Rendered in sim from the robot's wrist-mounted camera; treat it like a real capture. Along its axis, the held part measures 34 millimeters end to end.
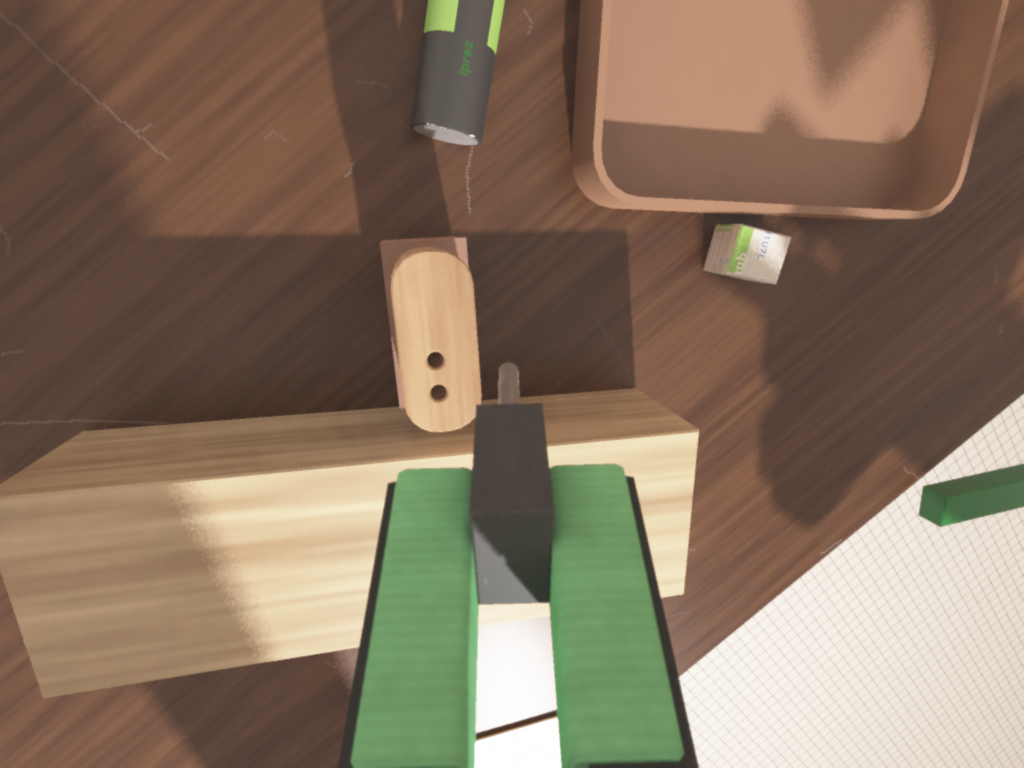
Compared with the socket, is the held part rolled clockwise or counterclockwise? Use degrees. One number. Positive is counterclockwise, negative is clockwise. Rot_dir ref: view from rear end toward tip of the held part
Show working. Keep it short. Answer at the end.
Across its tip, its midline runs from (500, 390) to (517, 390)
Matched to the socket, that would run from (500, 390) to (517, 390)
So it's rolled about 0°
Final answer: 0
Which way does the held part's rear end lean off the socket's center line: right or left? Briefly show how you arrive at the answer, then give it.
Tip at (508, 390)
30 mm back along its center line: (512, 532)
If it were straight, that would be at (561, 464)
The difference has a component of 44.1 px left
At about 8.22 px/mm, that's 44.1 / 8.22 = 5.4 mm
Its rear end leans asin(5.4 / 30) = 10° that way, so its tip points right
Final answer: Left
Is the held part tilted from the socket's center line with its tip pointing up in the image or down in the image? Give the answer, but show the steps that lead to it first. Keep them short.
Tip at (508, 390)
30 mm back along its center line: (512, 532)
If it were straight, that would be at (561, 464)
The difference has a component of 71.7 px down in the image
At about 7.58 px/mm, that's 71.7 / 7.58 = 9.5 mm
Its rear end leans asin(9.5 / 30) = 18° that way, so its tip points up in the image
Final answer: Up
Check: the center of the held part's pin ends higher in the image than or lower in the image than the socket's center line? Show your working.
Tip at (508, 390), socket at (437, 376)
Gap along the axis ≈ 37.1 mm
Pushed straight in, it lands at (477, 345)
Its miss has a component of 29.3 px up in the image
Scale that way ≈ 4.13 px/mm
Offset = 29.3 / 4.13 = 7.1 mm
Final answer: Higher
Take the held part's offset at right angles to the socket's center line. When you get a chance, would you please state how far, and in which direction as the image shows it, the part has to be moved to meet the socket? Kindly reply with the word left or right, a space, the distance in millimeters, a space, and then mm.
left 9.6 mm
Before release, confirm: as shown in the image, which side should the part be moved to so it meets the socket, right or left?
Left
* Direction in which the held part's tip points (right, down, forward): [-0.02, -0.57, 0.82]
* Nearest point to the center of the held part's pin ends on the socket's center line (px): (453, 433)
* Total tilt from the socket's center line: 21 deg
